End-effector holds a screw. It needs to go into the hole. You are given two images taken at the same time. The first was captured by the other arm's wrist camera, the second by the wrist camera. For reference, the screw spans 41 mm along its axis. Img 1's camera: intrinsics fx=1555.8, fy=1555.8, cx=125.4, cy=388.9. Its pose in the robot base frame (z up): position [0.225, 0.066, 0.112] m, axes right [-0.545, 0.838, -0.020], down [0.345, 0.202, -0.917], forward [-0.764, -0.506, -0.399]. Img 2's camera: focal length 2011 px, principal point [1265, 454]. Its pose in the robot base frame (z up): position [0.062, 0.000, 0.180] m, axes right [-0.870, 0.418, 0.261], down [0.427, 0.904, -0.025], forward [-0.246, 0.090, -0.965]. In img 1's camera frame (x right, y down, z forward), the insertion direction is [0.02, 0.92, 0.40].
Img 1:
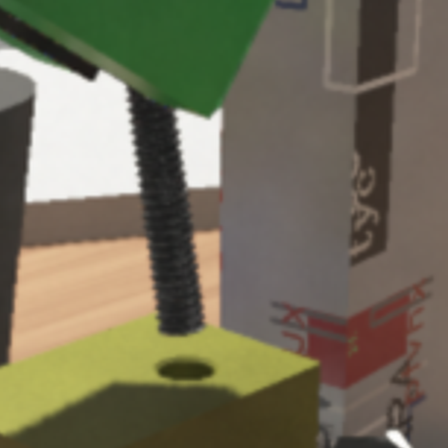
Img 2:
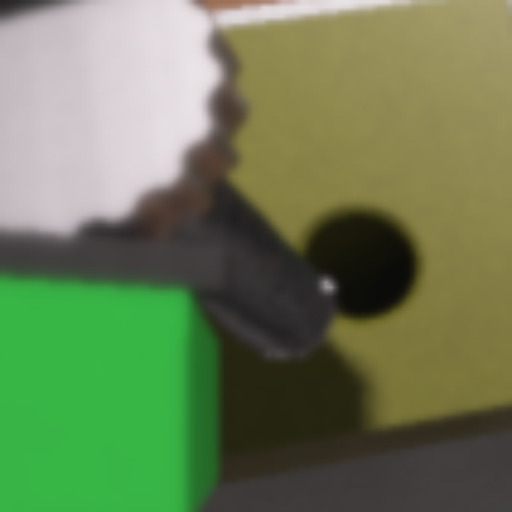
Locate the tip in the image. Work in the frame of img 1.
[182, 330]
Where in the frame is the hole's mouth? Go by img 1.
[186, 368]
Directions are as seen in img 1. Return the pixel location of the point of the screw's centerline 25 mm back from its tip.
[153, 117]
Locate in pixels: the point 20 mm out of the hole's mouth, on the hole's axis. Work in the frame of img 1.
[185, 209]
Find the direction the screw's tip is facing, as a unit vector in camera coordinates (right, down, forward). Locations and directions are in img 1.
[0.14, 0.94, 0.30]
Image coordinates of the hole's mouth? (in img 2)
[358, 265]
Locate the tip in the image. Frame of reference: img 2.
[286, 312]
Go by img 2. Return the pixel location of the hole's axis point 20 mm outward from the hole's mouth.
[295, 224]
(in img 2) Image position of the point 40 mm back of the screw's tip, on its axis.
[39, 79]
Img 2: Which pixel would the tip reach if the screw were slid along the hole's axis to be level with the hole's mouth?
[308, 322]
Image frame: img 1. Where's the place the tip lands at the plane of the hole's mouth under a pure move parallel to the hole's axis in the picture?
[182, 383]
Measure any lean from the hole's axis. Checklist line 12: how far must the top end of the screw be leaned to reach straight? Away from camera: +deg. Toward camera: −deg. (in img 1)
-6°
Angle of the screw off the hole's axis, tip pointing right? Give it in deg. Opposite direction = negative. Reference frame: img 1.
7
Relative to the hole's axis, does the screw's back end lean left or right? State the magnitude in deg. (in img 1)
left, 7 deg
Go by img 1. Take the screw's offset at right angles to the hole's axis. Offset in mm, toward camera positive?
4.8 mm
